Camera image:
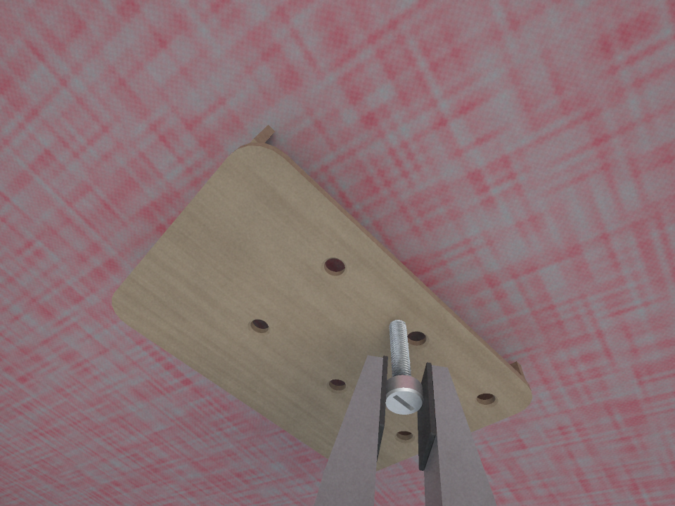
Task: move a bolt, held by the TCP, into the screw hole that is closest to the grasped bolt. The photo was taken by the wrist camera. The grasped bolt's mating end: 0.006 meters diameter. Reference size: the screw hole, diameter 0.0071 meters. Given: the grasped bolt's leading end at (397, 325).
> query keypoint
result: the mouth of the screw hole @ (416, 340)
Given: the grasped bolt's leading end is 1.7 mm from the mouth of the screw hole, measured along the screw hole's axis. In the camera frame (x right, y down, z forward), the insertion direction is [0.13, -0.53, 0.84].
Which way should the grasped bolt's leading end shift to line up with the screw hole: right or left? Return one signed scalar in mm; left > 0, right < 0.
-6
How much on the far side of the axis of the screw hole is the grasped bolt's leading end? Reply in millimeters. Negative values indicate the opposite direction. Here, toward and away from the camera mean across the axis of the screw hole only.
-9
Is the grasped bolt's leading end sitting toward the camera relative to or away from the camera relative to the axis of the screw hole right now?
Toward
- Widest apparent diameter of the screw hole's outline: 20 px
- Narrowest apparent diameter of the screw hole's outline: 14 px
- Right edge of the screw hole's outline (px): (426, 340)
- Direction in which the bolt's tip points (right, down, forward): [0.08, -0.52, 0.85]
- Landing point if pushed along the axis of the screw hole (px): (397, 322)
